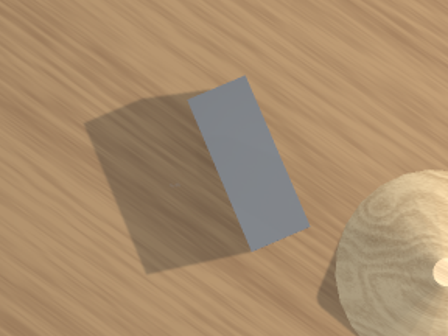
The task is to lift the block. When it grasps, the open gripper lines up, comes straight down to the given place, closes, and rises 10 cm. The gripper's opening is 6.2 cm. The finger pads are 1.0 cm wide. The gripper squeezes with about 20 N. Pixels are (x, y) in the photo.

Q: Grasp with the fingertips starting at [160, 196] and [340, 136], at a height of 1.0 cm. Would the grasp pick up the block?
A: Yes.
